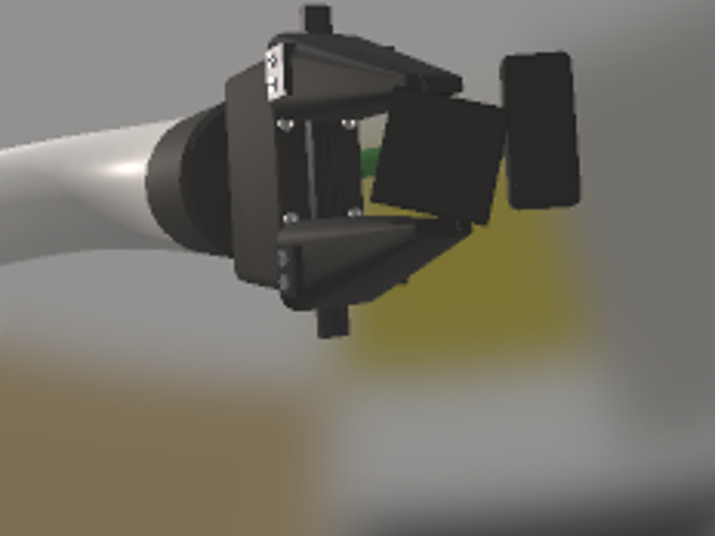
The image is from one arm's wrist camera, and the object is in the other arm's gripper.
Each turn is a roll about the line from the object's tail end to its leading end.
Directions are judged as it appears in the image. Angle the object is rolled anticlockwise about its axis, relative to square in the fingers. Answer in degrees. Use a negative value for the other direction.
-15

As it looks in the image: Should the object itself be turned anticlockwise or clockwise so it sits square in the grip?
Anticlockwise

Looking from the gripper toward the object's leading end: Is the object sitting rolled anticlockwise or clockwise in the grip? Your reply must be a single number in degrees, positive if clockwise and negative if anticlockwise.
-15
